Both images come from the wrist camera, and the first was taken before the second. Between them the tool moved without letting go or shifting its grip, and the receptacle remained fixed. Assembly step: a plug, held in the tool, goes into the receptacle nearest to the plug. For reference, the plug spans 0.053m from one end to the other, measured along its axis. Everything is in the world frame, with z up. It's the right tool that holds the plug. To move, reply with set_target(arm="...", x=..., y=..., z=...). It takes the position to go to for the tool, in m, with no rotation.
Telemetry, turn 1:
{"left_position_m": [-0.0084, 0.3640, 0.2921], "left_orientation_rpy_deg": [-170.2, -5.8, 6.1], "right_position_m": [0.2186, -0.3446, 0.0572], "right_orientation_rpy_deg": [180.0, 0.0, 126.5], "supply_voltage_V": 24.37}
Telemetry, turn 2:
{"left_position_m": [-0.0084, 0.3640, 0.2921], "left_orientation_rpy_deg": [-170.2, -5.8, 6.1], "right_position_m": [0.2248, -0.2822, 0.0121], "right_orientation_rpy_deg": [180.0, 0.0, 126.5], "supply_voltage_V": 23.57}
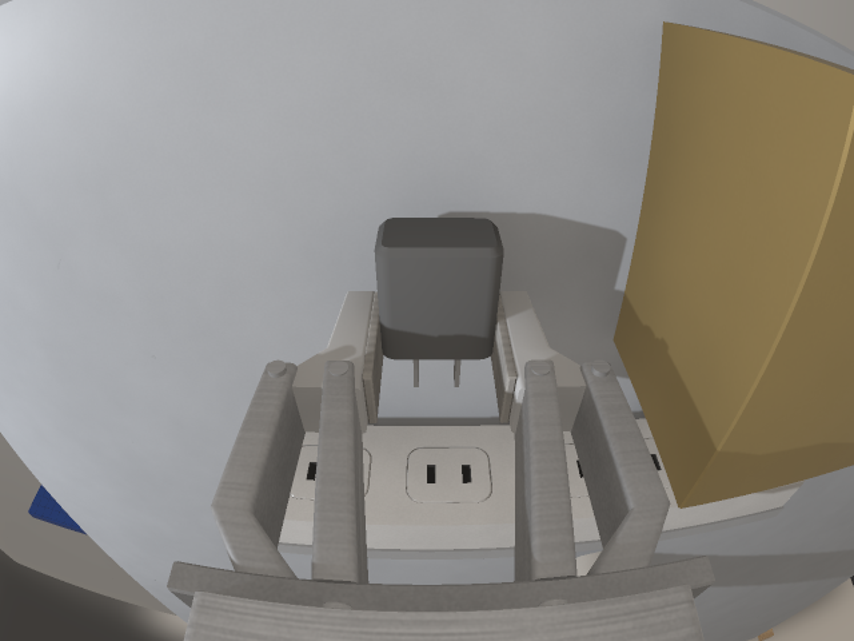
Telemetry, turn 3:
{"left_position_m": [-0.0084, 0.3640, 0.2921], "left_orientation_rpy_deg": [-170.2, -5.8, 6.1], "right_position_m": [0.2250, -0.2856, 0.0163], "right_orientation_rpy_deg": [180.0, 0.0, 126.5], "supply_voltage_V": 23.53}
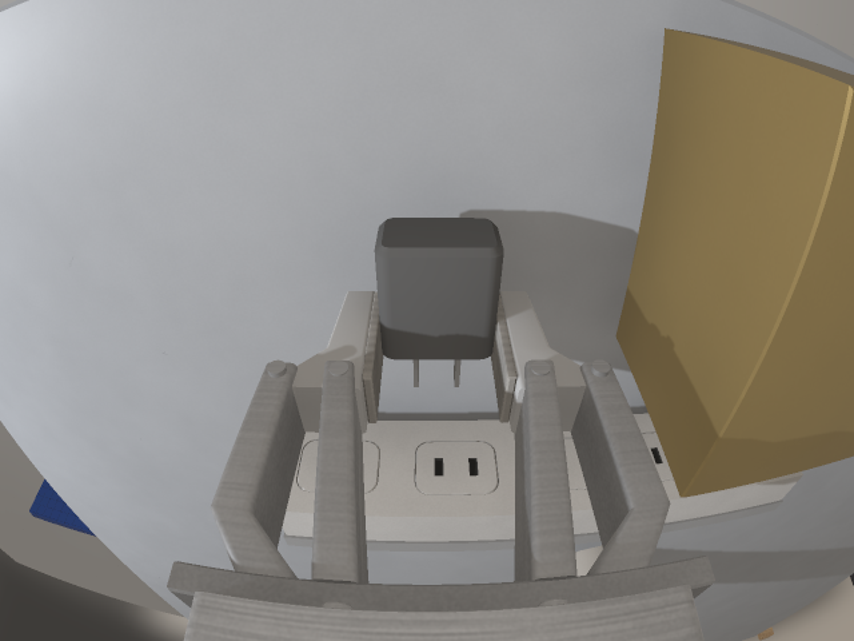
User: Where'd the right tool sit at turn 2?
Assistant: [0.2248, -0.2822, 0.0121]

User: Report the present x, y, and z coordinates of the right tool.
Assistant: [0.2250, -0.2856, 0.0163]

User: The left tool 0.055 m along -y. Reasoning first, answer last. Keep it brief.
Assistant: Now at [-0.0084, 0.3640, 0.2921]
Move by [0.0000, -0.0550, 0.0000]
x: -0.0084 + 0.0000 = -0.0084
y: 0.3640 - 0.0550 = 0.3090
z: 0.2921 + 0.0000 = 0.2921
=> set_target(arm="left", x=-0.0084, y=0.3090, z=0.2921)
